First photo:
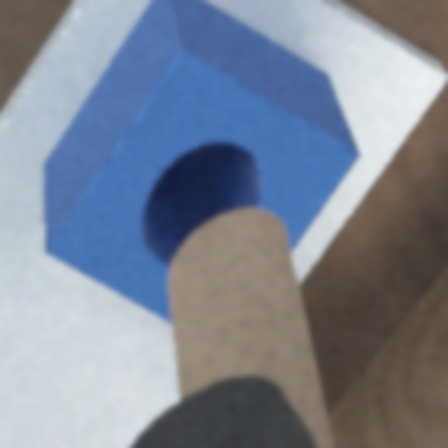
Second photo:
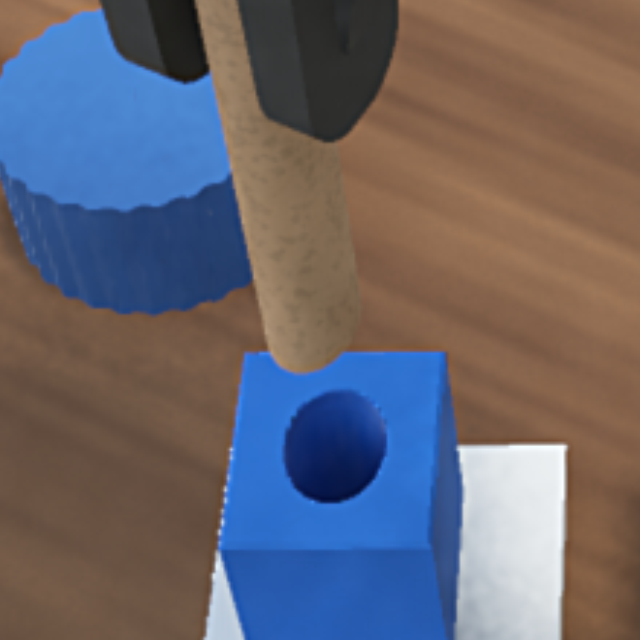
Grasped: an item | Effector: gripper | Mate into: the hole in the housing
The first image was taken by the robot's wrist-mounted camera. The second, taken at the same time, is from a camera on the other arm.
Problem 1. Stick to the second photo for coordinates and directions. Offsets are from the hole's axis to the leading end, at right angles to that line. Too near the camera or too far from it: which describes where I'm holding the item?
Too far from it.
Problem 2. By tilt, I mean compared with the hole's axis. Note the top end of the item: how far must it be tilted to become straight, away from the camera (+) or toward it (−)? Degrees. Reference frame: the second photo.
4°
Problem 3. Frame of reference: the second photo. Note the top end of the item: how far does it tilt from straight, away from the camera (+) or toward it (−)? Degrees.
-4°
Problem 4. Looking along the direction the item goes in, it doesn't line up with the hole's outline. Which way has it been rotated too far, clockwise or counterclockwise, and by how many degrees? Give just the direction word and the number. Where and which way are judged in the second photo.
clockwise 13
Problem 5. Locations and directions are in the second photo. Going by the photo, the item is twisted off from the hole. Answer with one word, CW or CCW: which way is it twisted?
CW
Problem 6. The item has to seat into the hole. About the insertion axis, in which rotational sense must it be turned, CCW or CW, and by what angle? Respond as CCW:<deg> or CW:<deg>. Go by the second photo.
CCW:13
